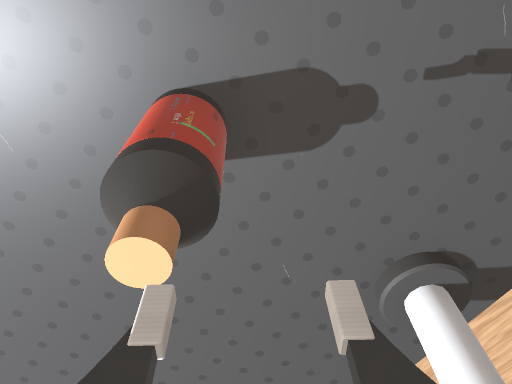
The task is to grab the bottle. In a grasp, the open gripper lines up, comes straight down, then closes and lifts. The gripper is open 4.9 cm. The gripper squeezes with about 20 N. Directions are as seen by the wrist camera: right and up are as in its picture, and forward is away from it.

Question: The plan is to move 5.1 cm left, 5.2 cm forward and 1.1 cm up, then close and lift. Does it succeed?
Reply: Yes.

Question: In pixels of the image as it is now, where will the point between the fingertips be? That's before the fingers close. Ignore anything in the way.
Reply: [141, 238]
